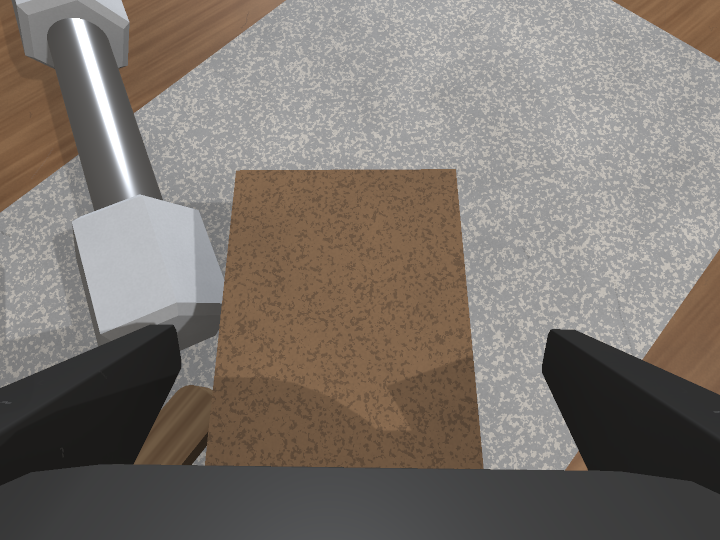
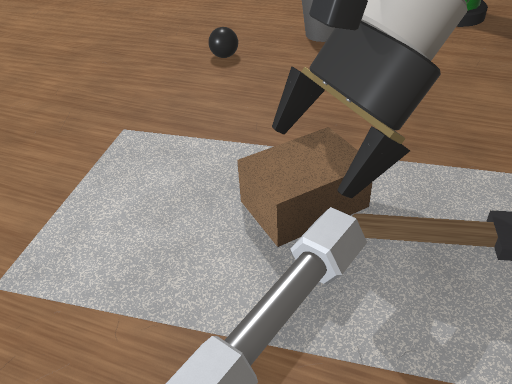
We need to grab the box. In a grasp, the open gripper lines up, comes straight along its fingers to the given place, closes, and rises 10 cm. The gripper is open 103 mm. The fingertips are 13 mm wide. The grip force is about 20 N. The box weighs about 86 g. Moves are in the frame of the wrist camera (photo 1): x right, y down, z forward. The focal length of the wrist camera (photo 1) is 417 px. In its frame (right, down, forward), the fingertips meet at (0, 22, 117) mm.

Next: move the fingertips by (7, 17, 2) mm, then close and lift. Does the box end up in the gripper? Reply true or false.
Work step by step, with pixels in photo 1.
Open fingertips: (206, 405) and (566, 410)
Their height above the table: 39 mm
Way in: clear.
The fingers overlap it by 20 mm from their tips.
Width at the pads: 71 mm
Once gripped, the pads press on it head-on.
Weight: about 86 g
Center of mass: (347, 338)
The pads can hold that.
Answer: true

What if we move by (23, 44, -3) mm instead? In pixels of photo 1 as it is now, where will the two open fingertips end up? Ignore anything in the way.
(258, 508) and (634, 513)
